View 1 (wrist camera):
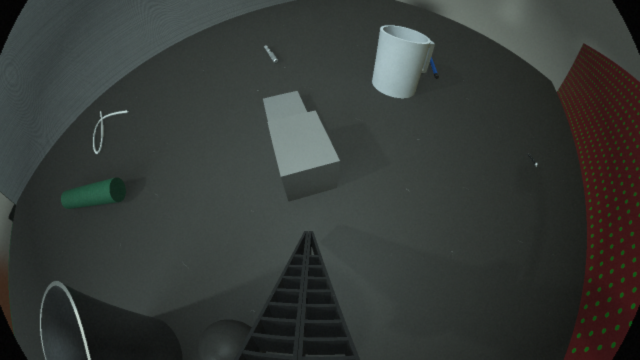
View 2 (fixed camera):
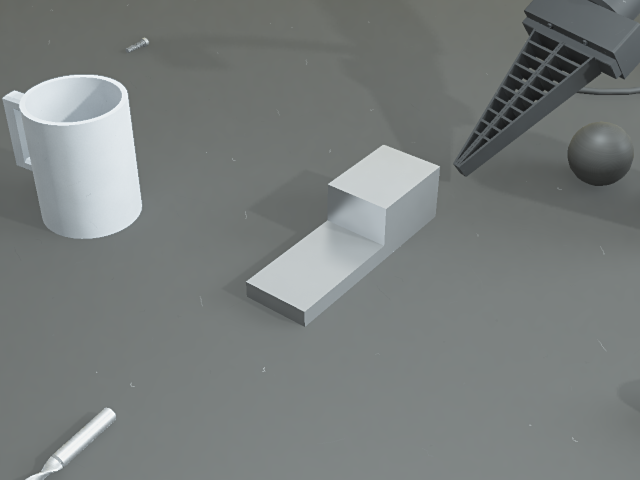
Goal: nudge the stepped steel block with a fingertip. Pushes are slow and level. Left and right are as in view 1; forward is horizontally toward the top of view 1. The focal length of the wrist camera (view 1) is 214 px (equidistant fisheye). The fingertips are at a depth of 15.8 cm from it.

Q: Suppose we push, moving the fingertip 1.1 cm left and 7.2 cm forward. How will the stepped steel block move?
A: It slides along with almost no turn.

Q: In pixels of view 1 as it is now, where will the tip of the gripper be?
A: (298, 161)

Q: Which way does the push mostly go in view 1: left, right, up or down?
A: up

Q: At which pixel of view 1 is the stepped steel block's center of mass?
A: (297, 142)

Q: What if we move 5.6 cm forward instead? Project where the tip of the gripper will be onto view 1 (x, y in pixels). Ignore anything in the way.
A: (310, 176)
